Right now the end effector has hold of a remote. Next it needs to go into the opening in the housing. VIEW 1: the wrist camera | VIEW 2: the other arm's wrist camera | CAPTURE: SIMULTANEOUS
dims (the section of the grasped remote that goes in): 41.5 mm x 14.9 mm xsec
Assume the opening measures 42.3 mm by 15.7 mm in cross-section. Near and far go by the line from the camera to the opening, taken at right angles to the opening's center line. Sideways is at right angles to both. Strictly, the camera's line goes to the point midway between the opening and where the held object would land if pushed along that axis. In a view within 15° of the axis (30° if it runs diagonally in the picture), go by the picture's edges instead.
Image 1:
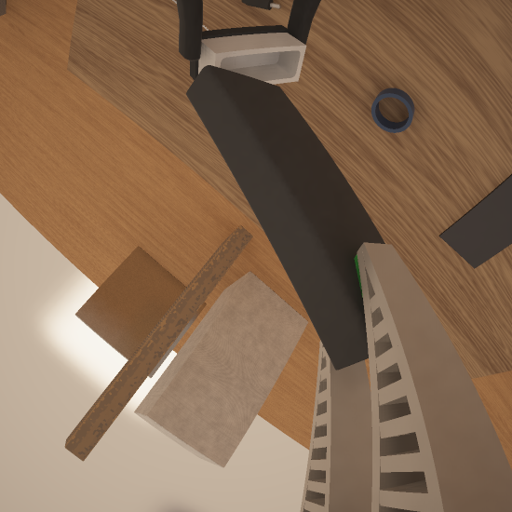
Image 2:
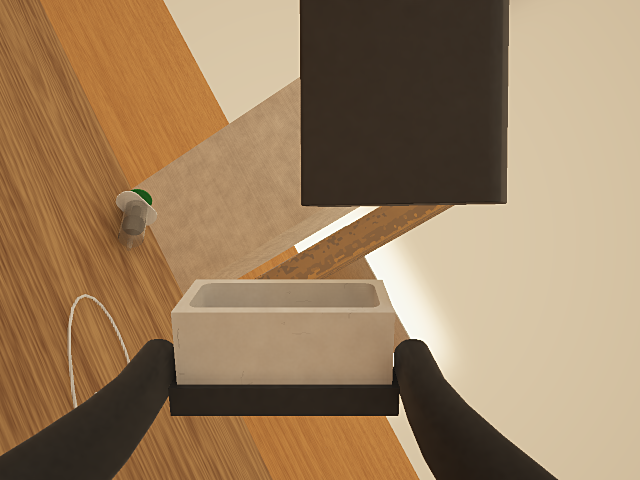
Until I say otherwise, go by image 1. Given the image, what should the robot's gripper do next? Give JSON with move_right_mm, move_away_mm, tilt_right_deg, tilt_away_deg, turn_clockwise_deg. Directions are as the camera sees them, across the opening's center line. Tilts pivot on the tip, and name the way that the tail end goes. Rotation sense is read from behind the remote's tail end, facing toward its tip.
{"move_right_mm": 14.1, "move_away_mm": 20.8, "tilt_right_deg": 8, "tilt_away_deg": -9, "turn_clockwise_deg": -27}

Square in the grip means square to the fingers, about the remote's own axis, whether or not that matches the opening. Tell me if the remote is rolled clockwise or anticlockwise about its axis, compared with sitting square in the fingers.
clockwise

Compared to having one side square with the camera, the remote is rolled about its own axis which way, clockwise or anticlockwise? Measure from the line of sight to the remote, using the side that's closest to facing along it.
anticlockwise
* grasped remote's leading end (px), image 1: (236, 90)
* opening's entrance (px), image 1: (261, 67)
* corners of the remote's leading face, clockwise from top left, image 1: (205, 63), (282, 87), (260, 111), (183, 95)
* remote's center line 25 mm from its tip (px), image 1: (268, 136)
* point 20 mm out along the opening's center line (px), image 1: (285, 88)
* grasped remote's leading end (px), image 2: (399, 205)
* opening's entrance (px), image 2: (286, 294)
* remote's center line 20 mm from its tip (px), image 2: (400, 109)
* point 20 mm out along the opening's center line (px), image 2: (284, 209)
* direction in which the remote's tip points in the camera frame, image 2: [0.01, 1.00, 0.05]
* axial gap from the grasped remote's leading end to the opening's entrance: 21.9 mm
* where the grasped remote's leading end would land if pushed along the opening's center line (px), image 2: (395, 301)
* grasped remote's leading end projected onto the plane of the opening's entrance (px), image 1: (212, 66)

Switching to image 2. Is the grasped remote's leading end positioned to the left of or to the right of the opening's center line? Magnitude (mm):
25.0 mm right

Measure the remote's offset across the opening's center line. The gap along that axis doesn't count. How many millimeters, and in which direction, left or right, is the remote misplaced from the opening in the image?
25.0 mm, right

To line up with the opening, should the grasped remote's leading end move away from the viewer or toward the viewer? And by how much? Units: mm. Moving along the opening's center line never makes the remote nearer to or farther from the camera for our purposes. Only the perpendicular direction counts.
3.0 mm away
